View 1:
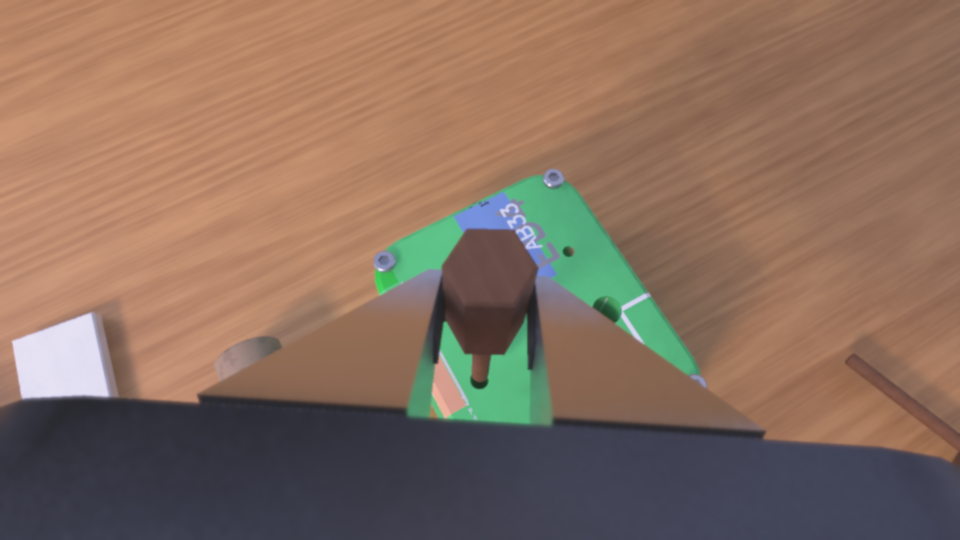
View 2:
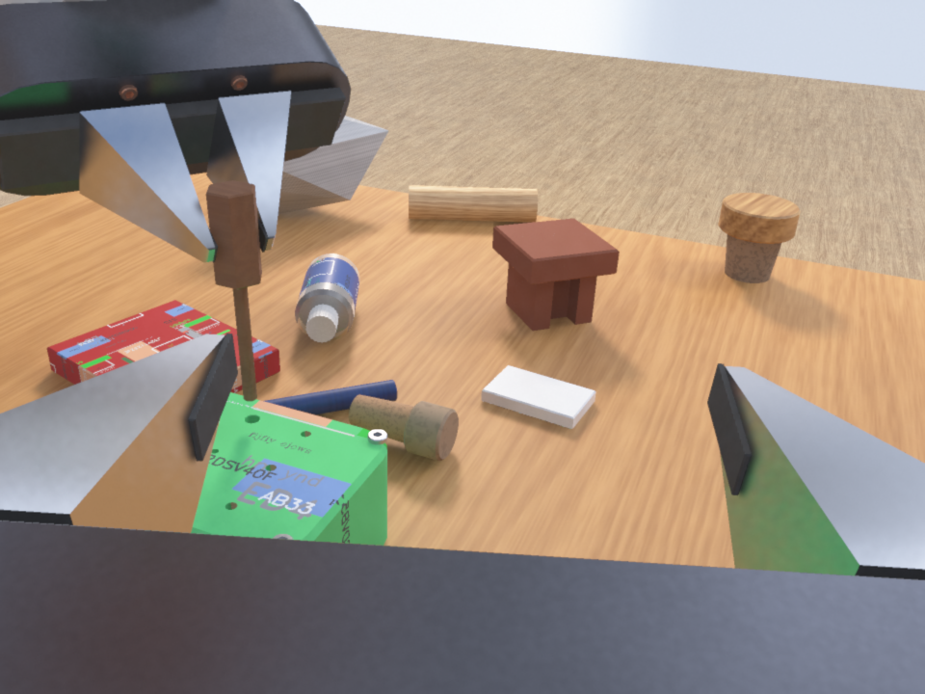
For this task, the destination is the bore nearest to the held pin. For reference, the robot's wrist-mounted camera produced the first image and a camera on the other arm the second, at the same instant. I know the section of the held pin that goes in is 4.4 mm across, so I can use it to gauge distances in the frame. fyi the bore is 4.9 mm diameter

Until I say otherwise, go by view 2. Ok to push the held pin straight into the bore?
Yes. It's lined up and straight, so slide it straight in.
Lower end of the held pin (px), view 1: x=479, y=373
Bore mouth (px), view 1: x=479, y=379
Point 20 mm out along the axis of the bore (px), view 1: x=480, y=361
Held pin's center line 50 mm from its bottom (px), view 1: x=486, y=310
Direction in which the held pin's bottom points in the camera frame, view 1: [-0.02, 0.38, 0.92]
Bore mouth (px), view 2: x=252, y=419
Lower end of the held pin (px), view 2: x=250, y=398
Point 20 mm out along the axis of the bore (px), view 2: x=247, y=366
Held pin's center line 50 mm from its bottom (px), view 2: x=237, y=257
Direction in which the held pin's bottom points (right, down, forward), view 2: [-0.03, 0.88, 0.48]
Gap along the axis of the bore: 7.9 mm
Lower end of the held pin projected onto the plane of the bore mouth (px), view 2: x=252, y=418
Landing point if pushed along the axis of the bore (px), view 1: x=479, y=380
